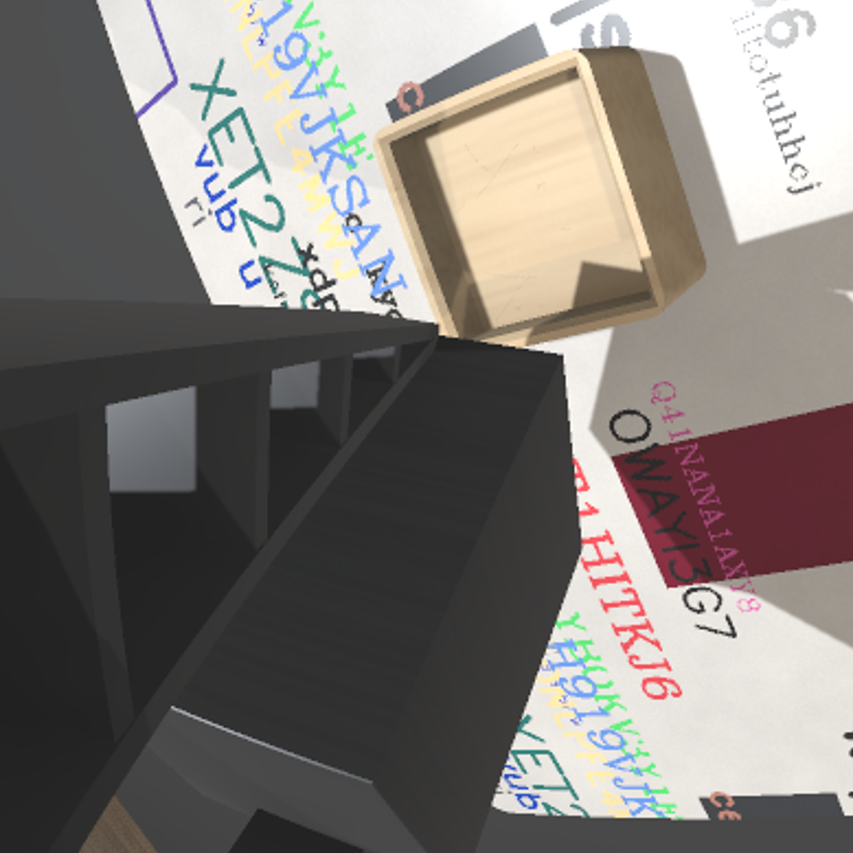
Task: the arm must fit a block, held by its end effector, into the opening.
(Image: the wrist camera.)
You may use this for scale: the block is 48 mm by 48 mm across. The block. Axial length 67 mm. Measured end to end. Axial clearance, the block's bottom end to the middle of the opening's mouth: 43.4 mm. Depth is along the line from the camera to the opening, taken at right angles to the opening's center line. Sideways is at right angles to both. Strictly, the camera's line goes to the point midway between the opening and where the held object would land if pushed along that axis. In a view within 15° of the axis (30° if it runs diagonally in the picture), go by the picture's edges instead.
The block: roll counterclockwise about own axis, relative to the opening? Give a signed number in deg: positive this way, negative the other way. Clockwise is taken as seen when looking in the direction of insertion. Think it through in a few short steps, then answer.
Across its leading end, its midline runs from (325, 413) to (574, 462)
Matched to the opening, that would run from (349, 453) to (556, 417)
So it's rolled about 25° clockwise
Final answer: -25
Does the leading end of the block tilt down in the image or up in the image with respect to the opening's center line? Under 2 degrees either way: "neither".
up
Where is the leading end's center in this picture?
(442, 436)
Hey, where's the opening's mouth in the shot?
(509, 216)
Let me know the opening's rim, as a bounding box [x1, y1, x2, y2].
[384, 66, 649, 347]
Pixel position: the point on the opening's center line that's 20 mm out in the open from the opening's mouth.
(456, 239)
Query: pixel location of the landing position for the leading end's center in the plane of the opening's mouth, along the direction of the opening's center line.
(554, 350)
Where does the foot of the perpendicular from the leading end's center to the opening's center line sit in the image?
(380, 273)
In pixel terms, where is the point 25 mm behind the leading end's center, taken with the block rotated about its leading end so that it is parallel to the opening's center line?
(355, 506)
